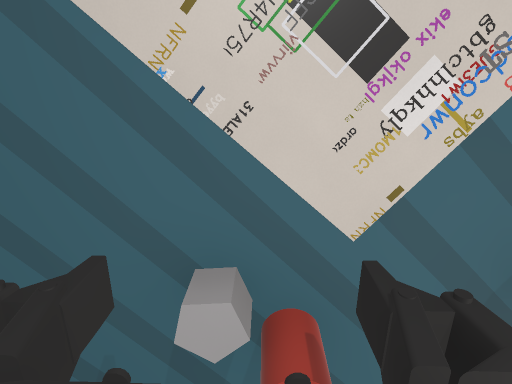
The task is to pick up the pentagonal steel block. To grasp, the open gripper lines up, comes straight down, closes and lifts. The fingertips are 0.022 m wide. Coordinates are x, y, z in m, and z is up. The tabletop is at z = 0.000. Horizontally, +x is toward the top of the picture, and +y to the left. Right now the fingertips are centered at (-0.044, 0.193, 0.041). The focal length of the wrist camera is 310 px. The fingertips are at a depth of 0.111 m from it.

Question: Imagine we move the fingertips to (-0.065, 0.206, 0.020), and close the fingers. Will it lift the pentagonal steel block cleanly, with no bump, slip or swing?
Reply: Yes

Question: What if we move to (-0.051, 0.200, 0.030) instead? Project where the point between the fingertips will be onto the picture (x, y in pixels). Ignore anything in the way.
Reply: (219, 282)

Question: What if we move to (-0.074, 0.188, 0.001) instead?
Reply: (252, 288)

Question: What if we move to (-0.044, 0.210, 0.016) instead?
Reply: (200, 250)

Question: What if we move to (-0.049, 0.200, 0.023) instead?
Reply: (222, 268)

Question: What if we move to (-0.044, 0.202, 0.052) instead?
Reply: (205, 305)

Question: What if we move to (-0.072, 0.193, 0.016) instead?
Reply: (239, 302)
